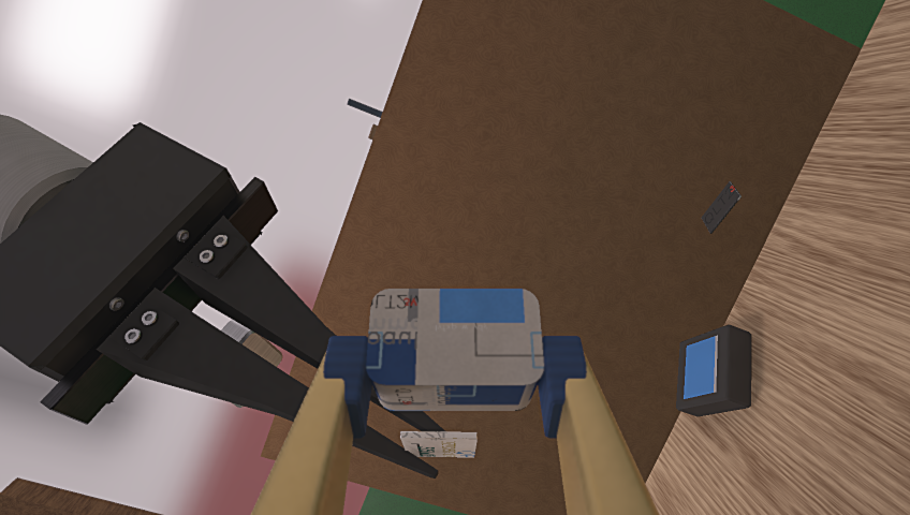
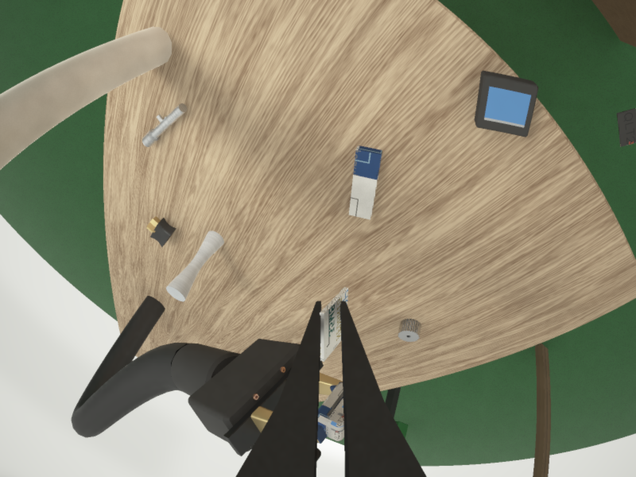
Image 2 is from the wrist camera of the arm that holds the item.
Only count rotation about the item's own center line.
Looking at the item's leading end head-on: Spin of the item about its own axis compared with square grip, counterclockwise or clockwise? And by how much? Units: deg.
counterclockwise, 29.8°
